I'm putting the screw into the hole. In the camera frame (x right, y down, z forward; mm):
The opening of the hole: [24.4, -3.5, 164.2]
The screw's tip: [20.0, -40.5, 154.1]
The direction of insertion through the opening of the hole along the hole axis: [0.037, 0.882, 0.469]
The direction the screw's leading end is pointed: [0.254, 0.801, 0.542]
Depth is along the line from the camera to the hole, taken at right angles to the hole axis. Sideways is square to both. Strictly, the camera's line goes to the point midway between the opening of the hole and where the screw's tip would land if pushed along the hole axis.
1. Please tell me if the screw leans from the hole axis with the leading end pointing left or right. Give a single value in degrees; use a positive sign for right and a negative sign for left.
12
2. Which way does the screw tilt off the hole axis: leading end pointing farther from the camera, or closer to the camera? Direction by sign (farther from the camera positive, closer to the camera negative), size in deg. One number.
8
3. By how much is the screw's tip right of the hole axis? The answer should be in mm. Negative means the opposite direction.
-4
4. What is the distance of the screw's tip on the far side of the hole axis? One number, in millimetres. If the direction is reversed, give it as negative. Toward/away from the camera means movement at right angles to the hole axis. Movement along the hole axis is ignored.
8
